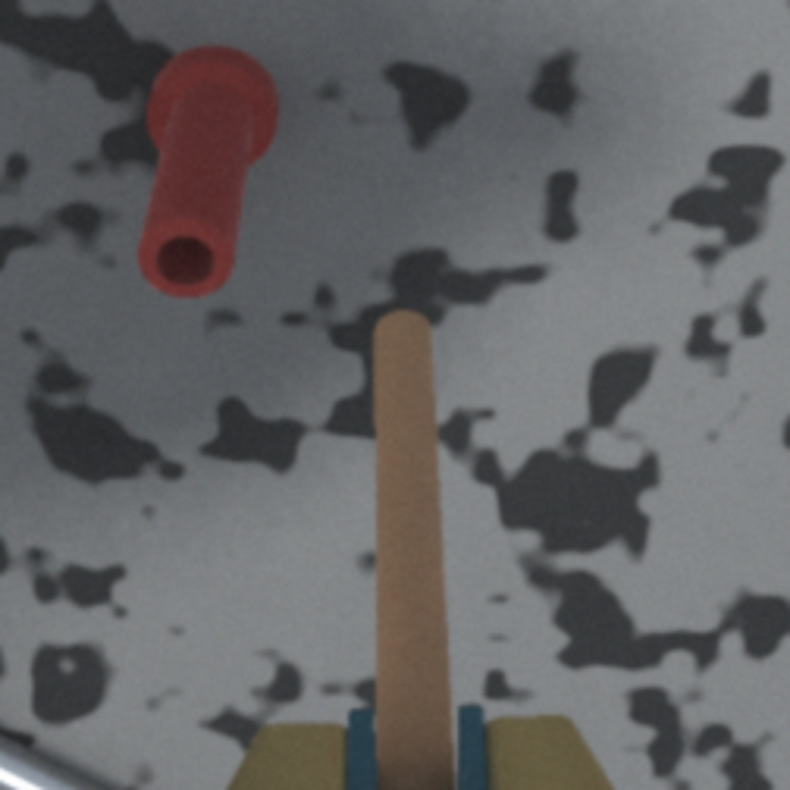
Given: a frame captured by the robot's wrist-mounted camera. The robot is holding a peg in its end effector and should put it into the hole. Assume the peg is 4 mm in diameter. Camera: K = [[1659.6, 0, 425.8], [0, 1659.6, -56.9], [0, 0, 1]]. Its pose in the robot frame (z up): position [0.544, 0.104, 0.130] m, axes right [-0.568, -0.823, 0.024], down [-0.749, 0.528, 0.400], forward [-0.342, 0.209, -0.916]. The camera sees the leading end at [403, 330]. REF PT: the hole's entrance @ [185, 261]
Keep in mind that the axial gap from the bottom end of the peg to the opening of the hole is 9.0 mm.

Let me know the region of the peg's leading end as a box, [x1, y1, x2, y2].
[374, 307, 431, 353]
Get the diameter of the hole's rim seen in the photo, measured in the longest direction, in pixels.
59 px
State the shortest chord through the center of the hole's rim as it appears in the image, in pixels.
49 px
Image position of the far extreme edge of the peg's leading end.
[400, 353]
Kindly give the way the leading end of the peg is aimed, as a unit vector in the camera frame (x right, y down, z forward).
[-0.03, -0.42, 0.91]
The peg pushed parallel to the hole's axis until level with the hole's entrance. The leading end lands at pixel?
[401, 257]
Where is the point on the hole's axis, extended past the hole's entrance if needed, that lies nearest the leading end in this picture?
[171, 335]
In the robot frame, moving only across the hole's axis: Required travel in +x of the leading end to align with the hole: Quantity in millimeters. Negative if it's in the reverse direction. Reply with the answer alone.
9.2
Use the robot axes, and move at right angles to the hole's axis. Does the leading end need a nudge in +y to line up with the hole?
yes
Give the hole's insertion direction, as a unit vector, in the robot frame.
[0.00, 0.00, -1.00]
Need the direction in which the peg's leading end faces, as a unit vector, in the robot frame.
[0.02, -0.01, -1.00]
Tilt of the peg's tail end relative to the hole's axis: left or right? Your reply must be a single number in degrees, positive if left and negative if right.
-1
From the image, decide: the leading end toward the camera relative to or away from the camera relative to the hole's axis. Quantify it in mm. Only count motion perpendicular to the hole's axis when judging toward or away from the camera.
toward, 1.8 mm
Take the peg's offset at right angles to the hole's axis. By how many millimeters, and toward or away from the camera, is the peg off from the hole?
1.8 mm toward the camera.
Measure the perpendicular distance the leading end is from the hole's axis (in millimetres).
16.4 mm
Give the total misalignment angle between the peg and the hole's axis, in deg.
1 deg
